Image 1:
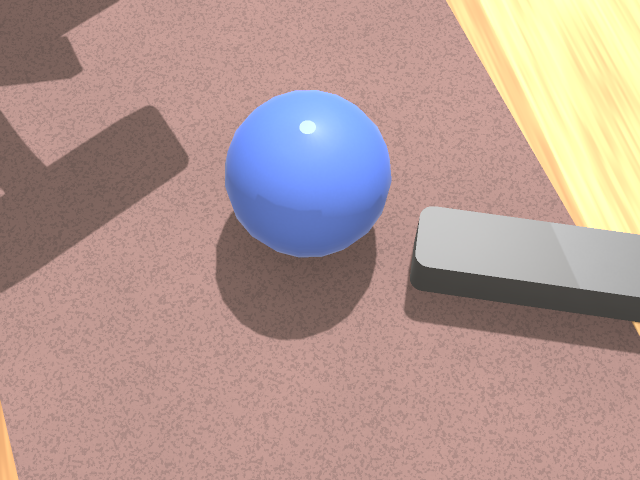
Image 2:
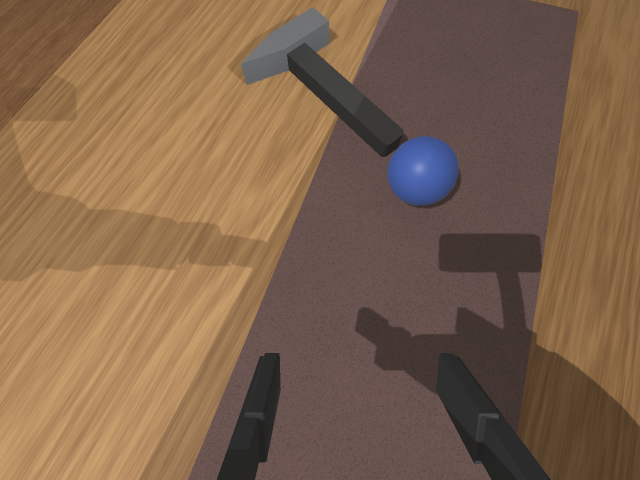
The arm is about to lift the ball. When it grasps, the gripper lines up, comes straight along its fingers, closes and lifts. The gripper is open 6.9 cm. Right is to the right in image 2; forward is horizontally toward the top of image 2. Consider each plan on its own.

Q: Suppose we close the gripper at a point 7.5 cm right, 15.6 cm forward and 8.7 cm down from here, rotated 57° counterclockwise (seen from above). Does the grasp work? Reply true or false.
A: true

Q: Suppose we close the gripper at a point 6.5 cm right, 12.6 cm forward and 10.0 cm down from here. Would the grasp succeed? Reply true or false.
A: false

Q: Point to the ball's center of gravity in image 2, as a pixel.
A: (421, 171)

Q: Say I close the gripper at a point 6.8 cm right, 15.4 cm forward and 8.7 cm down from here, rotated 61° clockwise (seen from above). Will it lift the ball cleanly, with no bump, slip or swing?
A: Yes.

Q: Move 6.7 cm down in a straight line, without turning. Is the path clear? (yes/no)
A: yes

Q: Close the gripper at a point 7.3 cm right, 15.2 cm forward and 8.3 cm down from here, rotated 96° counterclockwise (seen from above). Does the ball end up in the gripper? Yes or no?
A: Yes
